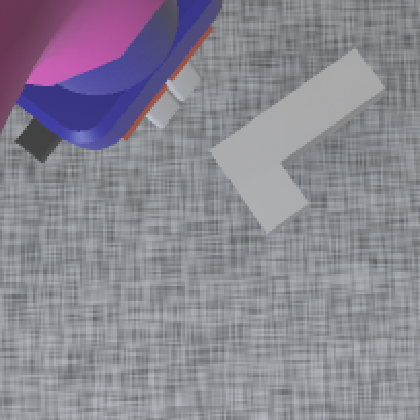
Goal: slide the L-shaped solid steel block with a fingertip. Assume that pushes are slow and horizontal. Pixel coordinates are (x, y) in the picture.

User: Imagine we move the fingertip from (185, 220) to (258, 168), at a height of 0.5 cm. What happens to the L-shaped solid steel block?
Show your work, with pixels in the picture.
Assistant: In the picture, it goes mostly right.
The center of mass is at (293, 139).
The push's line passes through the center of mass.
Pushing right, through the center of mass, slides it with almost no turn.
Answer: It slides along with almost no turn.
